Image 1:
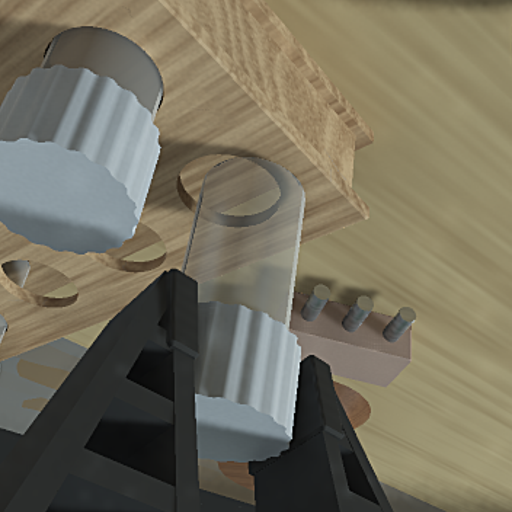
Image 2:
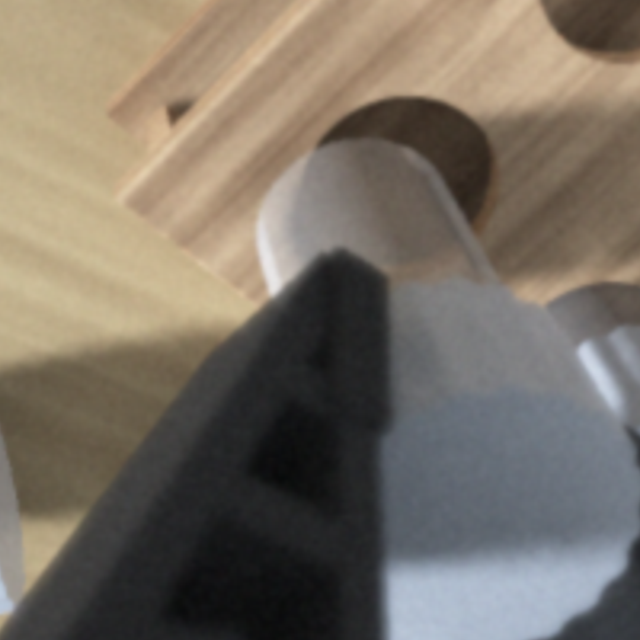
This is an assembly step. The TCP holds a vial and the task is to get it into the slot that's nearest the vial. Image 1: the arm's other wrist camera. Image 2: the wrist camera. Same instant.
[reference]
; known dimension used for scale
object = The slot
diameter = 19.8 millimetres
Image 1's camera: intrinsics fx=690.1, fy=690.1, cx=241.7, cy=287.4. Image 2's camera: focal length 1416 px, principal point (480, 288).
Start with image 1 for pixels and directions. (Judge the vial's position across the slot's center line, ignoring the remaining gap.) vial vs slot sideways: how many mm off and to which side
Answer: 4.5 mm, right
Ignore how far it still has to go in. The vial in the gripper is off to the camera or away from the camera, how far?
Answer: To the camera, 3.0 mm.
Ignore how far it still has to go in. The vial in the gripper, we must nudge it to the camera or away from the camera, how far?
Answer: Away from the camera, 3.0 mm.
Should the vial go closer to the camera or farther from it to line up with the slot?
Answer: Farther
